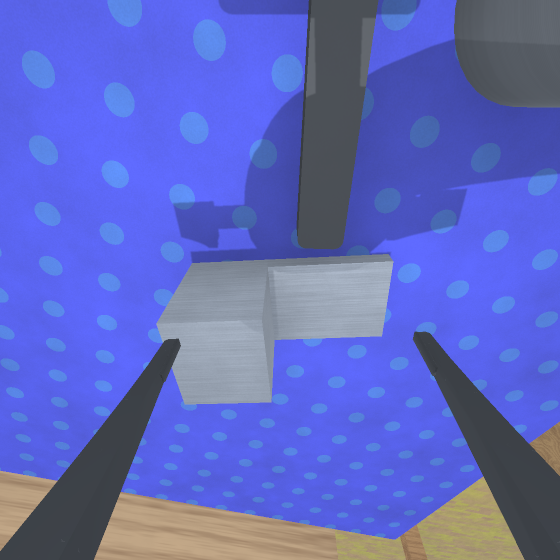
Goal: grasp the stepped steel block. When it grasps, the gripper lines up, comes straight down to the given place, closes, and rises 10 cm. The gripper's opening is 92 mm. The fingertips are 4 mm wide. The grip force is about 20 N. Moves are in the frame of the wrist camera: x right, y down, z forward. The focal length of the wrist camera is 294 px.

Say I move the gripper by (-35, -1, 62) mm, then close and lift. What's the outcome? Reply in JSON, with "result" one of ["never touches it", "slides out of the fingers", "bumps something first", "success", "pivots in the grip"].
{"result": "success"}
